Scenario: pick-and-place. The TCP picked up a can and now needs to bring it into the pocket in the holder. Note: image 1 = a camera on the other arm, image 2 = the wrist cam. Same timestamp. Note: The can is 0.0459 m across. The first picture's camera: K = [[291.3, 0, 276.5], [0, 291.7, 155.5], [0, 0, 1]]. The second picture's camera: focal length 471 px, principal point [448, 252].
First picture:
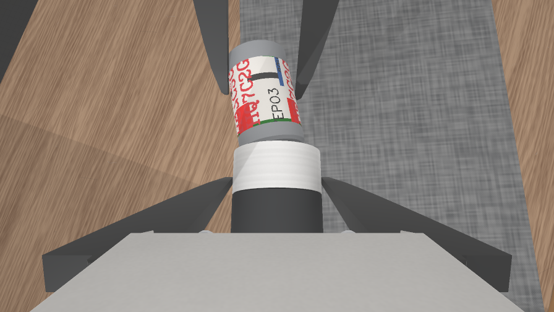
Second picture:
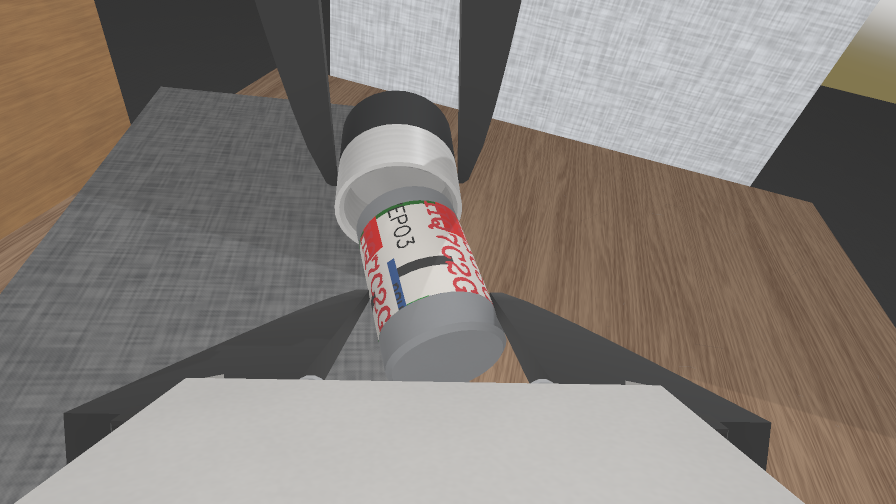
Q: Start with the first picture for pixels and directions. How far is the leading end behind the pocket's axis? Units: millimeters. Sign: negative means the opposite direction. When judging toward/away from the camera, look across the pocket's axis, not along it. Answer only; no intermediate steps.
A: +2.3
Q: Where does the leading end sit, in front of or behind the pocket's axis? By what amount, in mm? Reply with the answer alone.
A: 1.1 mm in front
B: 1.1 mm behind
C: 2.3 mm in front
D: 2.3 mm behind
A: D
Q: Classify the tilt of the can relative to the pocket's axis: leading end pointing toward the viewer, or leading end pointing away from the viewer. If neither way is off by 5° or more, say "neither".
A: neither
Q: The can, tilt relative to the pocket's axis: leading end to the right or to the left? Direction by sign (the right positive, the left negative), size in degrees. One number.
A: +11
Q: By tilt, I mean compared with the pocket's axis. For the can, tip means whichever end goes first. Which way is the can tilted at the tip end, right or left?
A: Right
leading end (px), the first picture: [273, 149]
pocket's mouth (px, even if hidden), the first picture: [277, 154]
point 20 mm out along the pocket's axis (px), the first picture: [277, 126]
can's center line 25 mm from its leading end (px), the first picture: [266, 116]
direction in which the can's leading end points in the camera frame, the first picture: [0.18, 0.95, -0.26]
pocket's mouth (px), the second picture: [399, 212]
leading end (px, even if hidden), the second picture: [405, 221]
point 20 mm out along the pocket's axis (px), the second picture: [400, 244]
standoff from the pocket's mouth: 4.0 mm
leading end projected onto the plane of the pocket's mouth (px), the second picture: [405, 215]
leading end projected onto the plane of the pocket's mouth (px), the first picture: [272, 155]
